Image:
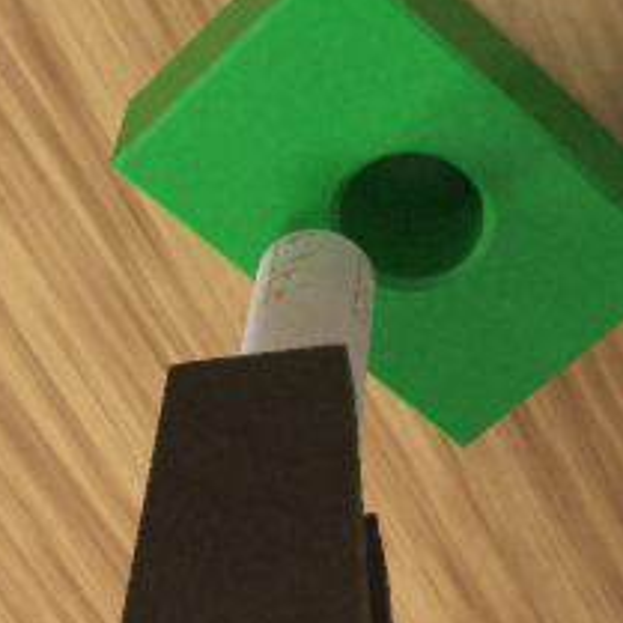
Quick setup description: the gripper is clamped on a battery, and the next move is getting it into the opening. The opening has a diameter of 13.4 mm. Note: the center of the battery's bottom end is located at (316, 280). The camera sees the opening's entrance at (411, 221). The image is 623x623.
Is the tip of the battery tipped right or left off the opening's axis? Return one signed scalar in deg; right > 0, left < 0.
1
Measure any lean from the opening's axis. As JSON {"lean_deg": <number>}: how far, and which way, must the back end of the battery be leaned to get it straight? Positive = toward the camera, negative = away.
{"lean_deg": -5}
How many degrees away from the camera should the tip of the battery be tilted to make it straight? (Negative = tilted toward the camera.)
-5°
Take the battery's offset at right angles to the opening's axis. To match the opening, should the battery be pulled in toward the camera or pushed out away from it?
Pulled in
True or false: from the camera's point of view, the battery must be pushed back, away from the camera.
False
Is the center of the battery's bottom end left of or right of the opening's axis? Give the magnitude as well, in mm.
Left, 8.0 mm
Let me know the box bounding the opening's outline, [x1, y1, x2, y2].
[338, 157, 484, 283]
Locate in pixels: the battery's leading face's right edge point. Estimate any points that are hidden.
(372, 285)
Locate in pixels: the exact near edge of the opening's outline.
(417, 157)
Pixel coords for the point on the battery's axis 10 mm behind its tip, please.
(308, 334)
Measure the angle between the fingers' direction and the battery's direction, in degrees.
8°
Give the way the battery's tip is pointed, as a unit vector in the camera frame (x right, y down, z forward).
[0.02, -0.48, 0.88]
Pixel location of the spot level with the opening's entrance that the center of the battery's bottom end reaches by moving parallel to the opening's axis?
(320, 242)
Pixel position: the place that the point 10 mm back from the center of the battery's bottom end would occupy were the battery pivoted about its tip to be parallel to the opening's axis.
(308, 343)
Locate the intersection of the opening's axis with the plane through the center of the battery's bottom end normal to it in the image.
(409, 259)
